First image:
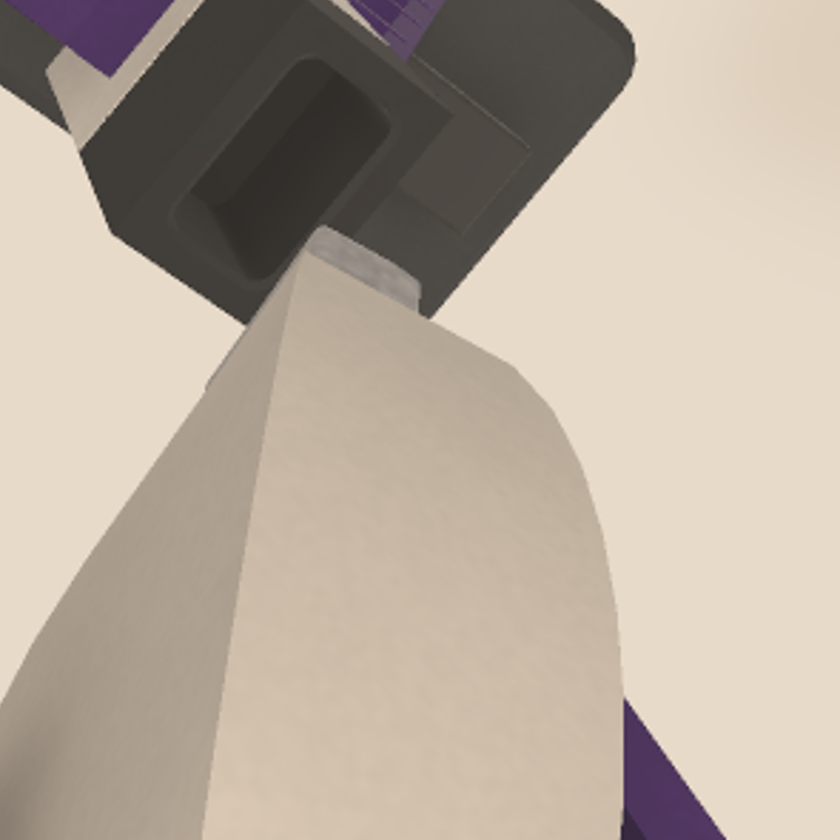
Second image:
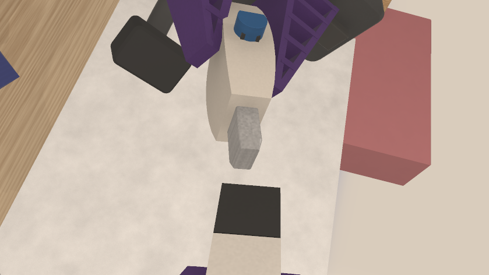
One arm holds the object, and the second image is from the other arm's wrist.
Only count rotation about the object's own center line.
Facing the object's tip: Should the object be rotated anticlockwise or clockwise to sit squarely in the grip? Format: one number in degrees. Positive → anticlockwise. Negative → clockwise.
-26
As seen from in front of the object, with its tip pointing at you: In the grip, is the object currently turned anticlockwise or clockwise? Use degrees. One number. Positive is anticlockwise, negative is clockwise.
26
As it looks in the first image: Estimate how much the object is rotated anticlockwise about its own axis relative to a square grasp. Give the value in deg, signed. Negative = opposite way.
-26
